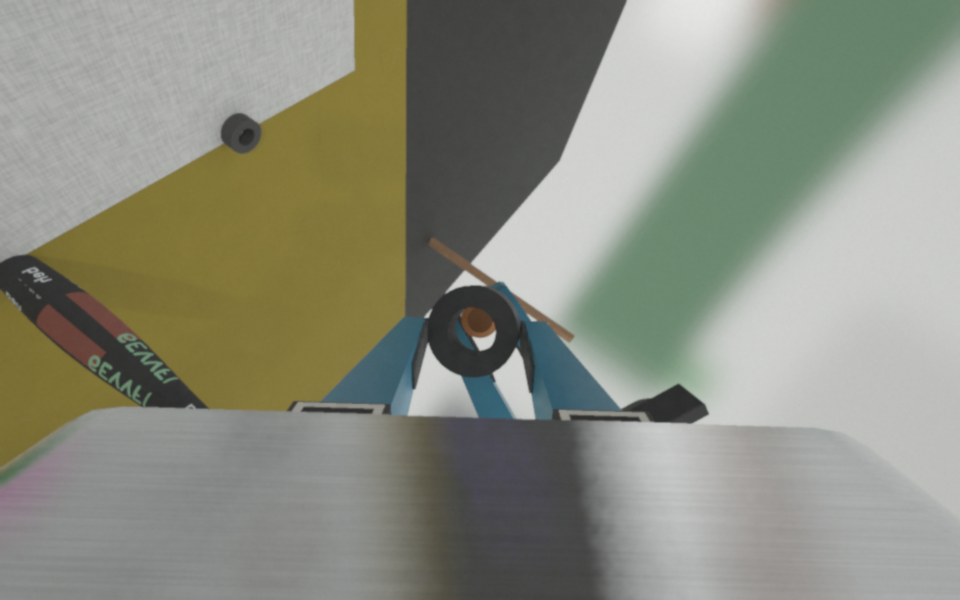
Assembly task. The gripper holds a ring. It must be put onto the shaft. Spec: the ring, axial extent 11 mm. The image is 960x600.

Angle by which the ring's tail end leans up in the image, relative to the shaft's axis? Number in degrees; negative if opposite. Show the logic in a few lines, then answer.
Leading end at (477, 328)
10 mm back along its center line: (471, 331)
If it were straight, that would be at (477, 331)
The difference has a component of 0.1 px down in the image
At about 3.46 px/mm, that's 0.1 / 3.46 = 0.0 mm
Its tail end leans asin(0.0 / 10) = 0° that way
Answer: 0
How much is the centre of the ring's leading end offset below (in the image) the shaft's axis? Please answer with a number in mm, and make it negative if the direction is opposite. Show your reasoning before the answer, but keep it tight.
Leading end at (477, 328), shaft at (480, 320)
Gap along the axis ≈ 5.8 mm
Pushed straight on, it lands at (477, 326)
Its miss has a component of 6.3 px down in the image
Scale that way ≈ 3.1 px/mm
Offset = 6.3 / 3.1 = 2.0 mm
Answer: 2.0
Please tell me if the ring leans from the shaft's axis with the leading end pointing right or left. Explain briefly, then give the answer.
Leading end at (477, 328)
10 mm back along its center line: (471, 331)
If it were straight, that would be at (477, 331)
The difference has a component of 5.8 px left
At about 3.47 px/mm, that's 5.8 / 3.47 = 1.7 mm
Its tail end leans asin(1.7 / 10) = 10° that way, so its leading end points right
Answer: Right
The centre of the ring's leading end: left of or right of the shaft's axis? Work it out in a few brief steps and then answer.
Leading end at (477, 328), shaft at (480, 320)
Gap along the axis ≈ 5.8 mm
Pushed straight on, it lands at (477, 326)
Its miss has a component of 2.8 px left
Scale that way ≈ 3.11 px/mm
Offset = 2.8 / 3.11 = 0.9 mm
Answer: Left
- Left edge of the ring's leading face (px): (435, 327)
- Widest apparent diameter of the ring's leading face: 86 px
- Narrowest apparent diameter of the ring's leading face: 84 px
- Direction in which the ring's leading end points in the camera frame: [0.16, -0.04, 0.99]
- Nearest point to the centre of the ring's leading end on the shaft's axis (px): (480, 321)
